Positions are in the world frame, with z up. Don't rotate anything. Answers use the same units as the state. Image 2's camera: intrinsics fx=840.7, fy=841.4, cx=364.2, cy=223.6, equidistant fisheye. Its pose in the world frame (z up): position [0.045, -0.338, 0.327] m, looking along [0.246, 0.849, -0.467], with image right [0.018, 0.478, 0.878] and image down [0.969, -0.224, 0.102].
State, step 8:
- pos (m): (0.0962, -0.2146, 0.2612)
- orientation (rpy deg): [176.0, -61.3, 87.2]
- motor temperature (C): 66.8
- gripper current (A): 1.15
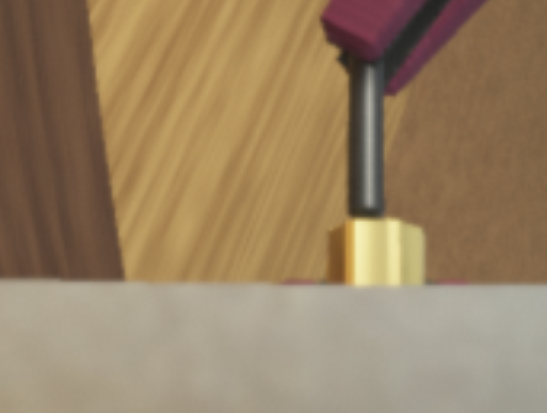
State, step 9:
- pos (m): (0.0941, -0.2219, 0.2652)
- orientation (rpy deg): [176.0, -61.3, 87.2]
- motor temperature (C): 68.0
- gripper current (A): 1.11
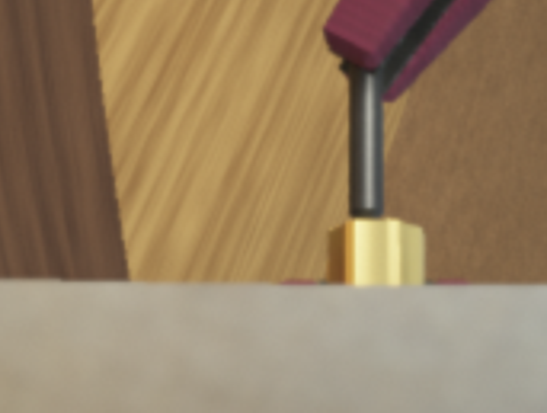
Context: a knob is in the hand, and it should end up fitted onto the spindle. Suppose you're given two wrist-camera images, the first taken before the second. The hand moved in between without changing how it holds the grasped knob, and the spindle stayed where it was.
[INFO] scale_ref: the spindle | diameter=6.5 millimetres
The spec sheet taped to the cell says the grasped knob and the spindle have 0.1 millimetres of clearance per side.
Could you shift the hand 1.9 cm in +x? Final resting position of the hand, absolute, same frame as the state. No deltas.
(0.1131, -0.2219, 0.2652)

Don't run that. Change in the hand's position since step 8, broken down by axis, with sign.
(-0.0021, -0.0073, 0.0040)

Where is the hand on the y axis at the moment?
-0.2219
